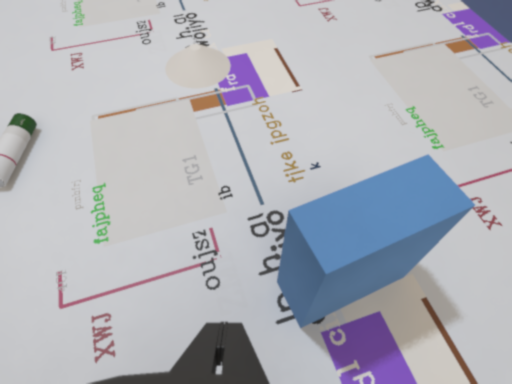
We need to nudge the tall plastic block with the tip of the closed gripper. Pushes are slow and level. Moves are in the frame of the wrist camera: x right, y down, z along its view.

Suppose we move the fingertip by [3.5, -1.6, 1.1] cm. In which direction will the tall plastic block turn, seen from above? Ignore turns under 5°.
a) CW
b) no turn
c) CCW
b
